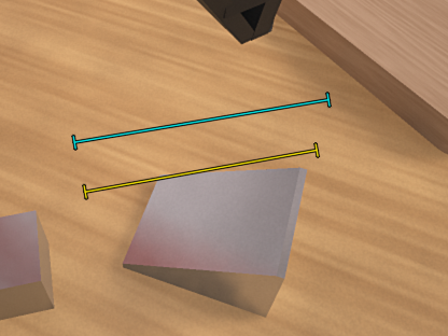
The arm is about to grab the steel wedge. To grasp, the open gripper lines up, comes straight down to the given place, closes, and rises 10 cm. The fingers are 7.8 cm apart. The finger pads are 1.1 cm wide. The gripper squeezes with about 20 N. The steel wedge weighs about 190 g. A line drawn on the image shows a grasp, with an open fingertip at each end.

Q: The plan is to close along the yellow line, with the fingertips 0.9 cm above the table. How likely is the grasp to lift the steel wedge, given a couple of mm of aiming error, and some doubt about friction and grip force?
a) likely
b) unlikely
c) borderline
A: b
